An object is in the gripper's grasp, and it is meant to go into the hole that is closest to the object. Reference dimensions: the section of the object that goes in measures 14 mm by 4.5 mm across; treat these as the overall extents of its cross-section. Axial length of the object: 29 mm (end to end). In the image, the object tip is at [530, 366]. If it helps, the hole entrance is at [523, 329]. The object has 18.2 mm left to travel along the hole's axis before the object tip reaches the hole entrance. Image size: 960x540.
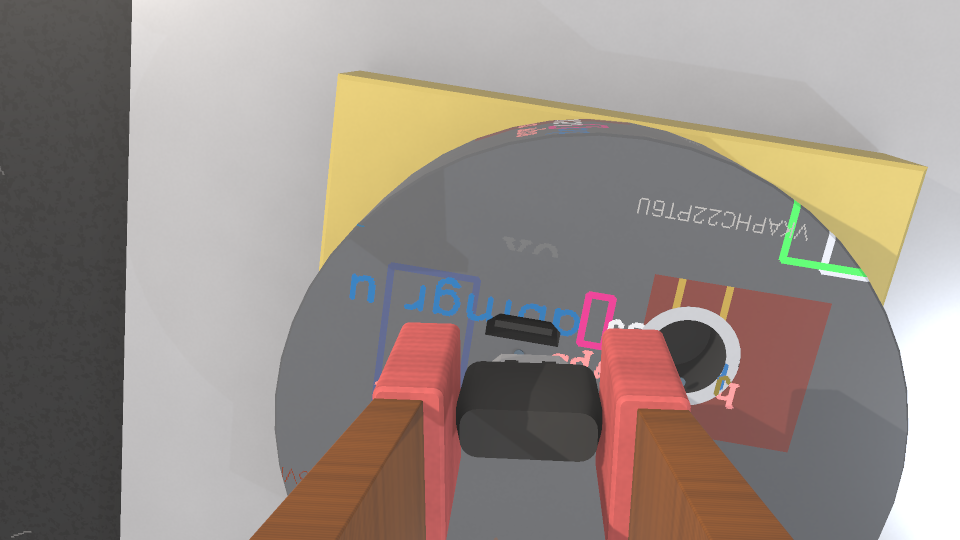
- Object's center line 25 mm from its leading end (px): [528, 424]
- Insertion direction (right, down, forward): [0.08, -0.28, 0.96]
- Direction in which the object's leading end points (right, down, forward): [0.09, -0.20, 0.98]
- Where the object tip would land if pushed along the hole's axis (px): [531, 329]
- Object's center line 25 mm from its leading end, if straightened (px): [528, 437]
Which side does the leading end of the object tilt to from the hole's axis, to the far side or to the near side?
Far side
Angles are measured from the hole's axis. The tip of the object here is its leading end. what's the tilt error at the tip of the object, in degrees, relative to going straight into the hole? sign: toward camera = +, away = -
-5°
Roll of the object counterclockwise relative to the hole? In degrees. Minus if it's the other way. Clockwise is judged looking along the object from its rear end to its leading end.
8
